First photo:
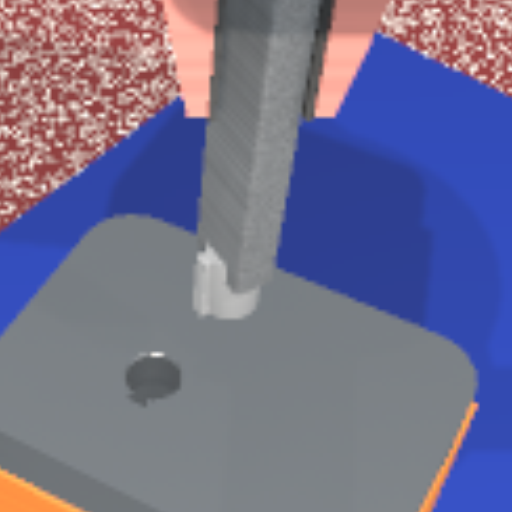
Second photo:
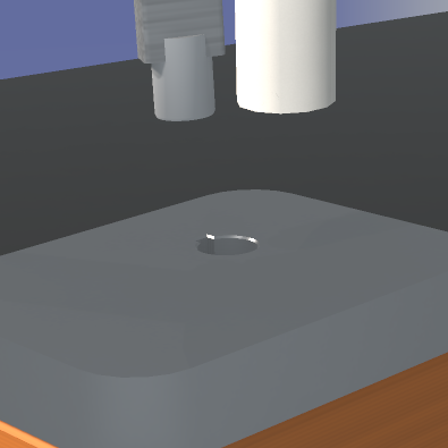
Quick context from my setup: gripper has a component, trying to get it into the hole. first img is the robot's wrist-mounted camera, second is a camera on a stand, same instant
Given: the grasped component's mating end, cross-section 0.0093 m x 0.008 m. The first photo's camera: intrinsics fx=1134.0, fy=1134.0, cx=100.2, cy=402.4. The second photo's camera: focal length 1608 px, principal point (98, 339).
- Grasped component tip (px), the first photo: (228, 298)
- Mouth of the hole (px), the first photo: (153, 375)
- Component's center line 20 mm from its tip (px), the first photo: (242, 196)
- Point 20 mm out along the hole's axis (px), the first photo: (156, 290)
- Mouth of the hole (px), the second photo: (227, 245)
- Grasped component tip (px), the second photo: (185, 114)
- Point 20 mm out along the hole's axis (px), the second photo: (224, 107)
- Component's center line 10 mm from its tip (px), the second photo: (180, 39)
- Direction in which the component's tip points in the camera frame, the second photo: [0.08, 0.93, 0.35]
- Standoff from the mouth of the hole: 21.3 mm
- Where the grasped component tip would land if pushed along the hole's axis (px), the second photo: (189, 265)
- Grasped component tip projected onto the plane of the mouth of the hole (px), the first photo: (218, 389)

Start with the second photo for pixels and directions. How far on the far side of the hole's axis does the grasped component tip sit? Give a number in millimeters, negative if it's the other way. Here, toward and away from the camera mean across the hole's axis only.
-8.8

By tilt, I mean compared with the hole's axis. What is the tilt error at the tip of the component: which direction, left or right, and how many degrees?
Right, 2°

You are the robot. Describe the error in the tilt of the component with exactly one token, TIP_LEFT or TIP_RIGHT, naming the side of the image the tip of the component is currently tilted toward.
TIP_RIGHT

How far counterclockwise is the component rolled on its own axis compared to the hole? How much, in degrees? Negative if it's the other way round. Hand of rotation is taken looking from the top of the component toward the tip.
-31

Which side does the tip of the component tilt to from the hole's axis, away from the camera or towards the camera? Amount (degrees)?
0°
